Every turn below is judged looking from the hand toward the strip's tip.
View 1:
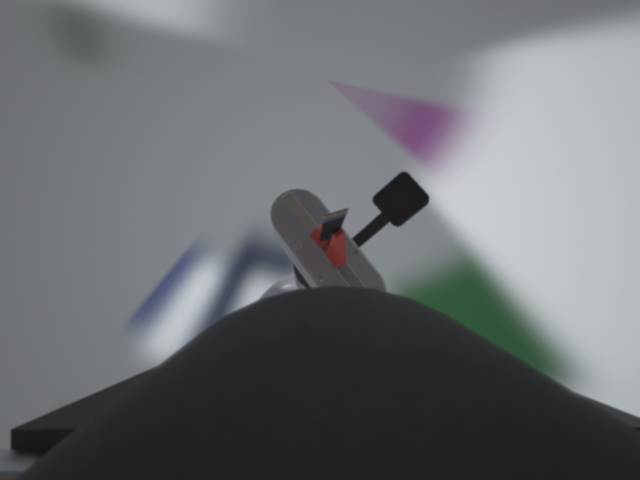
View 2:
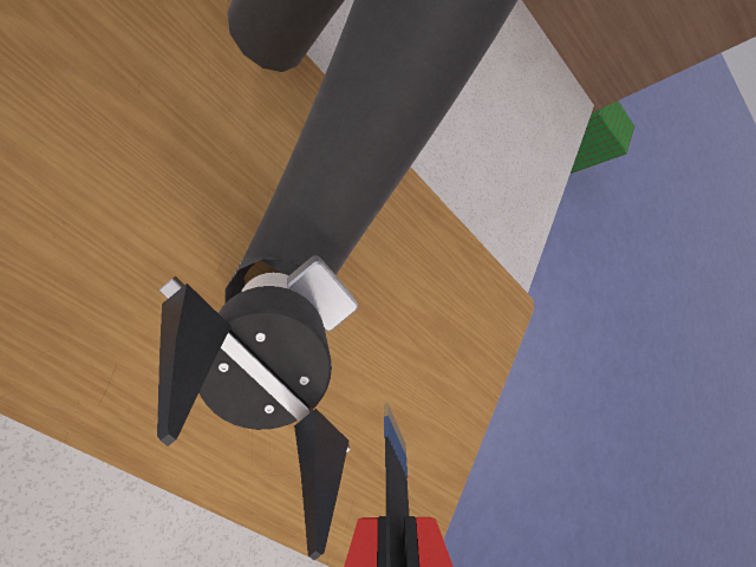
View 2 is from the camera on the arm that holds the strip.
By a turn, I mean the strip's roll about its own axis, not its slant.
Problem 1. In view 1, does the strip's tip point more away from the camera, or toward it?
Toward
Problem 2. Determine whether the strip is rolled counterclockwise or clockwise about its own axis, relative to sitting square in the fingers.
Counterclockwise
